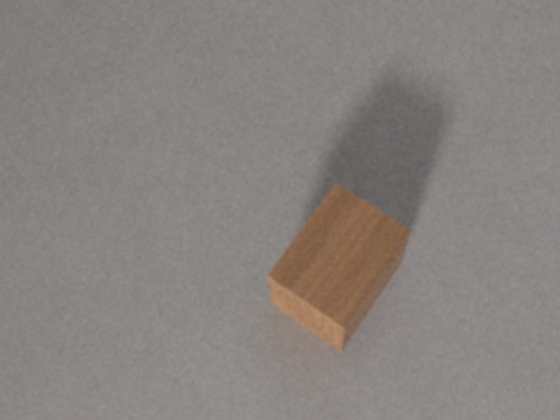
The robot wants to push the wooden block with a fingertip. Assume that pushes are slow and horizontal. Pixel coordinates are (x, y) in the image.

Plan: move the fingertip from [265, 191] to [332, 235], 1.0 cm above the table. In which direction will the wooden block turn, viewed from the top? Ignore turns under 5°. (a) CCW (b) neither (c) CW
c
